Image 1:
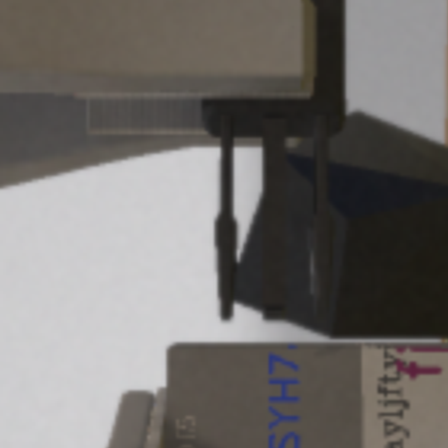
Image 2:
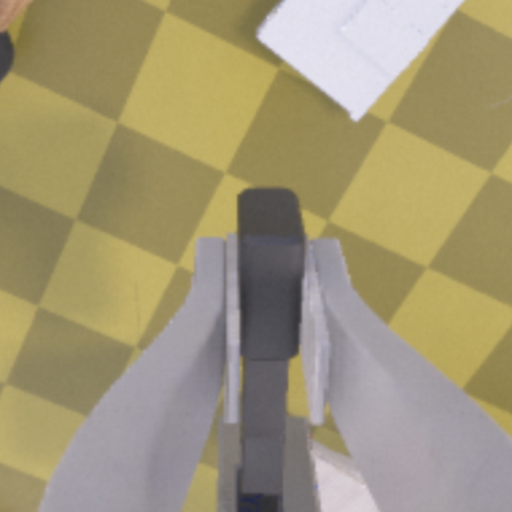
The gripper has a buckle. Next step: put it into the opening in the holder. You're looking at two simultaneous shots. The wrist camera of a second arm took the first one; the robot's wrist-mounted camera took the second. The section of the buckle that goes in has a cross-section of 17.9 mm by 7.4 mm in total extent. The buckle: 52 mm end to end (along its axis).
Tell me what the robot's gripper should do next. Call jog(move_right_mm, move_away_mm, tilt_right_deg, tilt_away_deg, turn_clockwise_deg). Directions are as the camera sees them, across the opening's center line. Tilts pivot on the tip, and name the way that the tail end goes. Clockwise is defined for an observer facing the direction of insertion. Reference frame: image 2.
jog(0.0, 0.0, 0, 0, 0)
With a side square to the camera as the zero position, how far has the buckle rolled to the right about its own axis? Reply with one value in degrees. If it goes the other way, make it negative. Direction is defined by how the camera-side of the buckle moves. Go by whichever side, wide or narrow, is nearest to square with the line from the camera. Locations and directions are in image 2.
+4
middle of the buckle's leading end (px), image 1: (273, 315)
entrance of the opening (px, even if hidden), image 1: (273, 359)
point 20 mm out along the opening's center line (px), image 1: (273, 230)
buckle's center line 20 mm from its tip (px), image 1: (273, 187)
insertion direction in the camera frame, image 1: [0.00, 0.99, -0.14]
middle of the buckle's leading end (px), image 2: (260, 464)
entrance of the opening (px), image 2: (259, 492)
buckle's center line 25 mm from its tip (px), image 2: (264, 353)
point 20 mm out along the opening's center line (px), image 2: (262, 407)
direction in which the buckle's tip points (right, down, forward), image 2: [-0.01, 0.88, 0.48]
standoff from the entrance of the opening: 6.7 mm
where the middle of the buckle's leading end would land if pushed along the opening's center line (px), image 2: (259, 492)
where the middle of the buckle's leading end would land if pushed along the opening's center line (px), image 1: (273, 359)
